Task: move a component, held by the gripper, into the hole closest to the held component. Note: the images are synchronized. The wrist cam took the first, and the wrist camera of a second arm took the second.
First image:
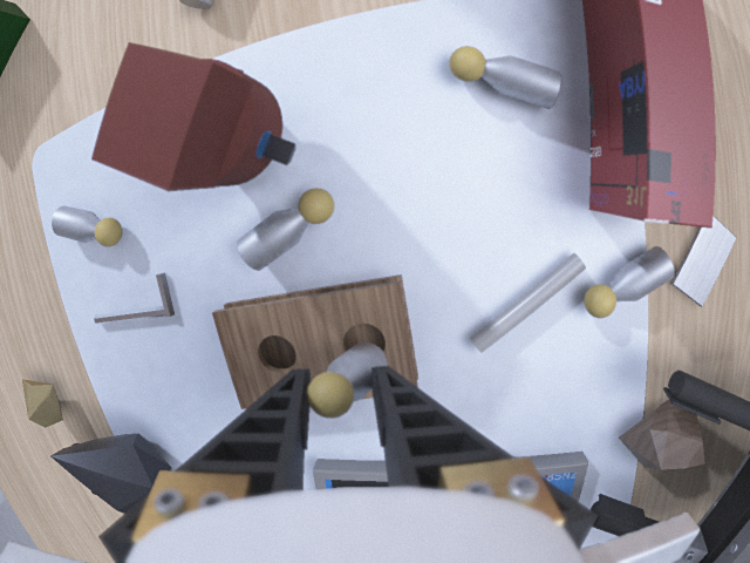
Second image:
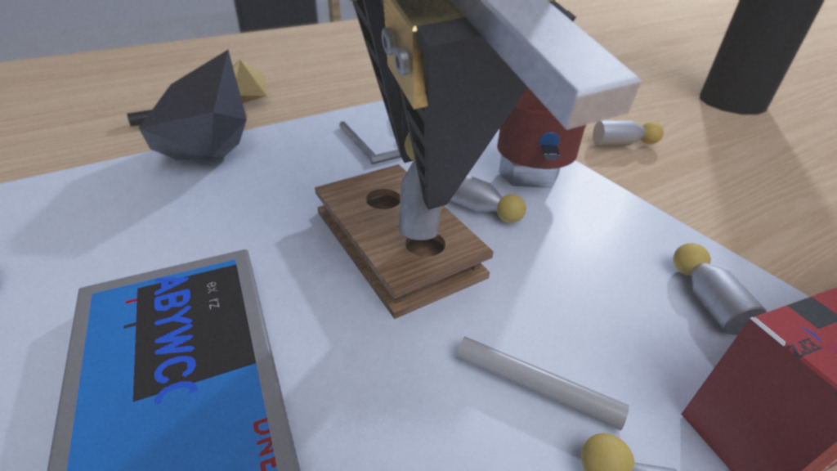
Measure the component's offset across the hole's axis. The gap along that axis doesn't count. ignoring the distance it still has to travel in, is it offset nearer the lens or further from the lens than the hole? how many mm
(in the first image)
further from the lens, 3.0 mm
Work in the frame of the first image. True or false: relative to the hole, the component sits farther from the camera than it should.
True
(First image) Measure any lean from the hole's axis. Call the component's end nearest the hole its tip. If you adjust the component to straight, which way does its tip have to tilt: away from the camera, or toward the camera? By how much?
Toward the camera, 3 degrees
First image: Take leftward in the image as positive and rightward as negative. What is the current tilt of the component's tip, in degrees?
-13°
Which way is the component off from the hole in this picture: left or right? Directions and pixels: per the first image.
right
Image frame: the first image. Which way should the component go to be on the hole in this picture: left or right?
left
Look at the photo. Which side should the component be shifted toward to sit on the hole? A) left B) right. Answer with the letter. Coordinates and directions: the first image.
A
